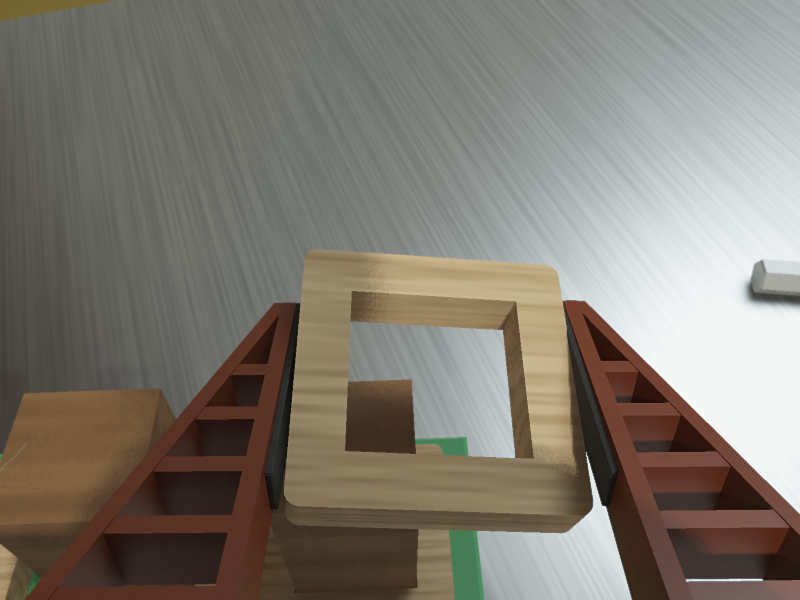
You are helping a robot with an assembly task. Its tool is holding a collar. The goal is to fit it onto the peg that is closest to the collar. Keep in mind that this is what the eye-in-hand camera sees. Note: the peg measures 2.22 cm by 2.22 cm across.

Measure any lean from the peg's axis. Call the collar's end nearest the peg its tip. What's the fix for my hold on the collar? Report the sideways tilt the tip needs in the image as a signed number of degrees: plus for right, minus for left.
6.7°
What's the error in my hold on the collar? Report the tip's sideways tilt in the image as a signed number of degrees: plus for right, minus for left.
-6.7°
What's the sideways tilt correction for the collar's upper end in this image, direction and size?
Left, 6.7°
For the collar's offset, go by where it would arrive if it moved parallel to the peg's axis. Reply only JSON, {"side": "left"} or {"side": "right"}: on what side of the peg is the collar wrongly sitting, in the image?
{"side": "right"}
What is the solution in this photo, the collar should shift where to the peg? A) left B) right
A
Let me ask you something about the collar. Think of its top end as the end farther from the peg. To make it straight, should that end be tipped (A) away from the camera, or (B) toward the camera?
A
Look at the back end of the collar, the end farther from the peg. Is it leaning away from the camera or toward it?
Toward it
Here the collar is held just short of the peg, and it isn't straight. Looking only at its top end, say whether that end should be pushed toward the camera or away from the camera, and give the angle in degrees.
Away from the camera, 5.9°
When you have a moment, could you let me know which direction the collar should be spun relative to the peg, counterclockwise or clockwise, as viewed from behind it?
Counterclockwise
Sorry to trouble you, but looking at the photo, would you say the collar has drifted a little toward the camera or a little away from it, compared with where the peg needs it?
toward
